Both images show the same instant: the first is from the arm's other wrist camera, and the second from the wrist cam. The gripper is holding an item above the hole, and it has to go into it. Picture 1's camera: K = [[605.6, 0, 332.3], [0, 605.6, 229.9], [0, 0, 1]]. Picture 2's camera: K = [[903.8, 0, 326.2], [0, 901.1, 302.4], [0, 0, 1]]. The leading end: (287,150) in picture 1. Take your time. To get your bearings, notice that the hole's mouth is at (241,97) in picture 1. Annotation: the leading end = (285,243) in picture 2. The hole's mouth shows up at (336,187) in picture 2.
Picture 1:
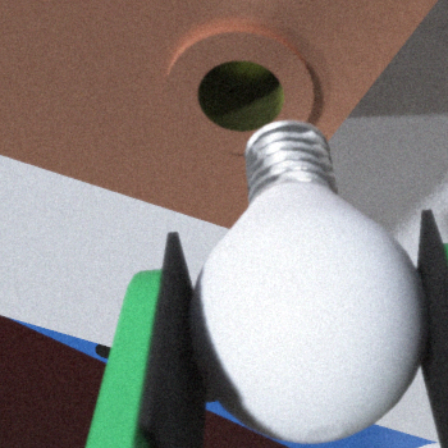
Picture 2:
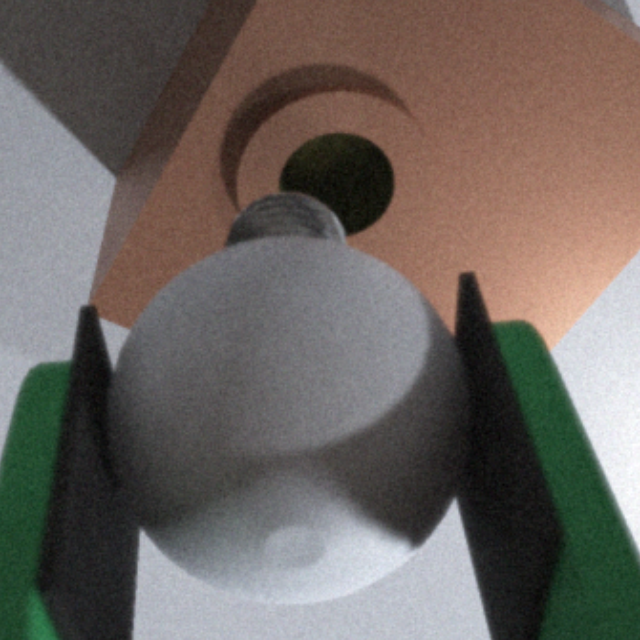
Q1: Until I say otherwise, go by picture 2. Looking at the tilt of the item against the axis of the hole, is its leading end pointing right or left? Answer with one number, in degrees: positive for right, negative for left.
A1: +2
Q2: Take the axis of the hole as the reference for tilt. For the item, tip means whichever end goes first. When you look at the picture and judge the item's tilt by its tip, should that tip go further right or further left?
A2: The tip should go further left.
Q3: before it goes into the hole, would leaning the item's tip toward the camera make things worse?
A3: no
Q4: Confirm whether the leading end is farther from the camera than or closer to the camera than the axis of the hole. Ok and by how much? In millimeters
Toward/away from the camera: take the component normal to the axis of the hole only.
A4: closer, 1.2 mm
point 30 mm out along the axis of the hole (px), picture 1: (241,222)
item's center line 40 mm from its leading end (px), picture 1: (317,376)
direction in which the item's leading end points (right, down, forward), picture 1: [-0.14, -0.77, 0.62]
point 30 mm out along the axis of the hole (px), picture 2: (366,319)
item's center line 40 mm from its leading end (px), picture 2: (292,480)
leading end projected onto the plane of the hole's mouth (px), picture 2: (279,188)
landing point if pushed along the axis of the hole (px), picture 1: (283,97)
